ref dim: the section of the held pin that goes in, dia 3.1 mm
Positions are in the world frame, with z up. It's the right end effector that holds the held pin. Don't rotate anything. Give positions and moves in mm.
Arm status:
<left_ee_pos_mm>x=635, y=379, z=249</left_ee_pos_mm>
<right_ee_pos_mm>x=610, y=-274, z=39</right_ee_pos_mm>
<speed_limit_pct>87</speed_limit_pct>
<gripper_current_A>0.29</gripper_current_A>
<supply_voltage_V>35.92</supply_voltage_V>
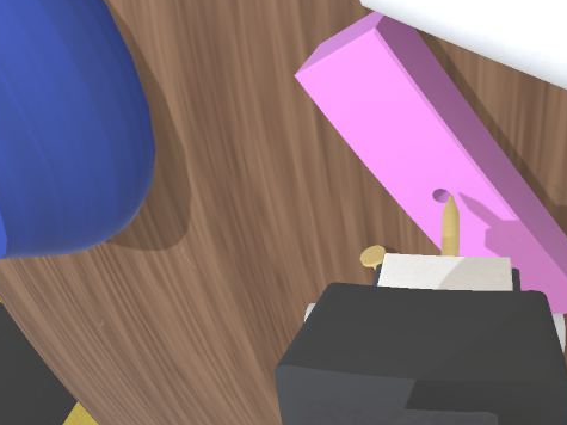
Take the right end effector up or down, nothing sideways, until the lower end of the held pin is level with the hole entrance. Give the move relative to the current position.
x=0, y=0, z=-2
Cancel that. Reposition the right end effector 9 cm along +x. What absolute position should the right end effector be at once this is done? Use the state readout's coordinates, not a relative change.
x=700, y=-274, z=39
